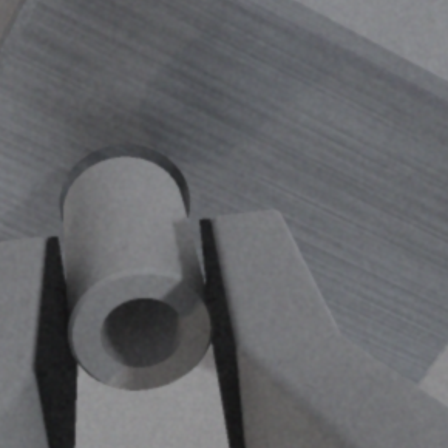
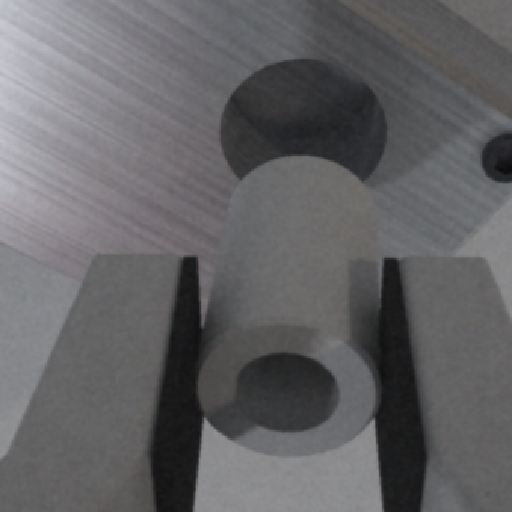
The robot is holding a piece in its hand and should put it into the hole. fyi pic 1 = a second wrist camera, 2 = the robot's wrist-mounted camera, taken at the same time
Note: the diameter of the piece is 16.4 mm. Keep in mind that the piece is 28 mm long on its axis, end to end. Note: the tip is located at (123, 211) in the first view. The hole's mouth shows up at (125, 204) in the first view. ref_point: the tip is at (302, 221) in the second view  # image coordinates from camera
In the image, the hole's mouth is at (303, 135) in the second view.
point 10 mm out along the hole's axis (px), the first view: (126, 236)
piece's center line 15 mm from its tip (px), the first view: (132, 270)
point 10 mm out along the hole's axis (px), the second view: (303, 182)
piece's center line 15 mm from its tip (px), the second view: (294, 304)
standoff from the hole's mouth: 10.9 mm
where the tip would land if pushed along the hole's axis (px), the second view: (301, 168)
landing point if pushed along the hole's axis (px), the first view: (122, 176)
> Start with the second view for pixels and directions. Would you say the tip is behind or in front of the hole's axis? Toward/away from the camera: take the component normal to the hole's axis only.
behind
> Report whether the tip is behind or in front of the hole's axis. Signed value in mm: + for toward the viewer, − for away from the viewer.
-4.5
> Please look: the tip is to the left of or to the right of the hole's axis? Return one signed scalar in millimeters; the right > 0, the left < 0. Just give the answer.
-0.2
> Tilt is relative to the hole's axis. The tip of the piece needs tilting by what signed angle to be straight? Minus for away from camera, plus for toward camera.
+2°
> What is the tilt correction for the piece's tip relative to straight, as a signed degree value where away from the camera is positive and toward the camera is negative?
-2°
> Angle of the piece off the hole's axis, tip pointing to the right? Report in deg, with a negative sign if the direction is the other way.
3
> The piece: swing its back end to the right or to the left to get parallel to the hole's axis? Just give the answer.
right
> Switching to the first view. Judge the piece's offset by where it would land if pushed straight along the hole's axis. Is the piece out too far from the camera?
No
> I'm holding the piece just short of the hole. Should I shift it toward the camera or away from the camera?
I should shift it away from the camera.
